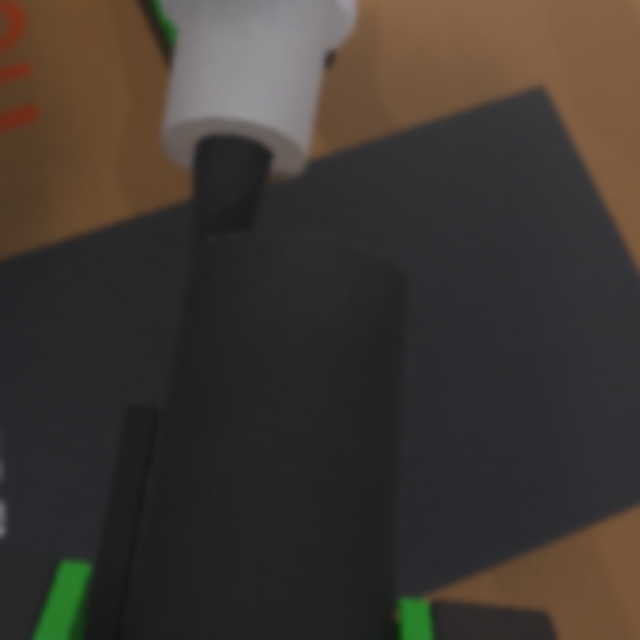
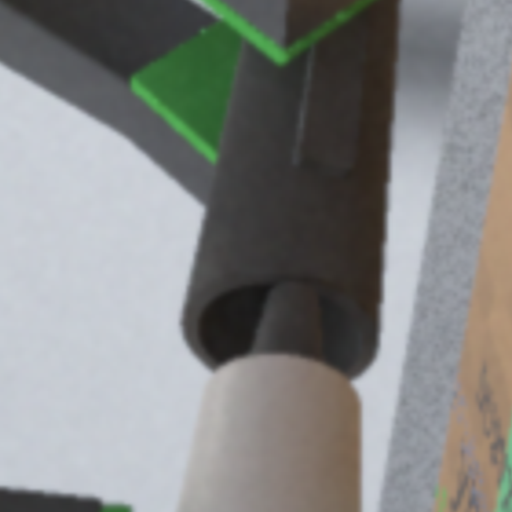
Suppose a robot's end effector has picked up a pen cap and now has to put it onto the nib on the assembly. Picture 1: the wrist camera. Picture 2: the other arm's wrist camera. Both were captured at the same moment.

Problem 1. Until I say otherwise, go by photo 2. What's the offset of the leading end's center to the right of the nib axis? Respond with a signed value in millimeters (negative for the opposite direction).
-0.9
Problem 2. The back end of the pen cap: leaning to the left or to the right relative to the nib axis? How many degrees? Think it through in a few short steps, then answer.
Leading end at [279, 337]
30 mm back along its center line: [314, 93]
If it were straight, that would be at [308, 92]
The difference has a component of 5.7 px to the right
At about 8.41 px/mm, that's 5.7 / 8.41 = 0.7 mm
Its back end leans asin(0.7 / 30) = 1° that way, so its leading end points to the left
So: right, 1 degree
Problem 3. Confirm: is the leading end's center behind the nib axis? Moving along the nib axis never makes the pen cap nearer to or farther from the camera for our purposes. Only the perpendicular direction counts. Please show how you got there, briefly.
Photo 2: leading end at [279, 337], nib at [293, 298]
Photo 1: leading end at [299, 273], nib at [216, 258]
Let g be the gap along the axis, d the offset away from photo 2's camera, and s the offset to the right in photo 2
s ≈ -0.9 mm
In photo 2 it looks -3.4 mm out along the axis: 0.83 g - 0.56 d = -3.4
In photo 1 it looks 7.2 mm across the axis (right is positive): 1.0 d + 0.08 s = 7.2
Solving: g = 0.8 mm, d = 7.3 mm
So: yes
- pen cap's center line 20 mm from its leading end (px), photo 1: [266, 557]
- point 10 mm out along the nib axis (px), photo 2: [304, 203]
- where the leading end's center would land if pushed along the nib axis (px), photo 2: [278, 345]
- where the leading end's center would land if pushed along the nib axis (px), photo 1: [300, 264]
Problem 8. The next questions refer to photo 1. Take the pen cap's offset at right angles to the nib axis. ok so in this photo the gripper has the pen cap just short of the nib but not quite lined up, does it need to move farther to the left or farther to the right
farther to the left
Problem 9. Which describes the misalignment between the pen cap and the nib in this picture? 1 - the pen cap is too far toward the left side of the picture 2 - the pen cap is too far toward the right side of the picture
2
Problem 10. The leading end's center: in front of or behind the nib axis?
in front
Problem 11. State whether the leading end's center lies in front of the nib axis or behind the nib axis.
in front
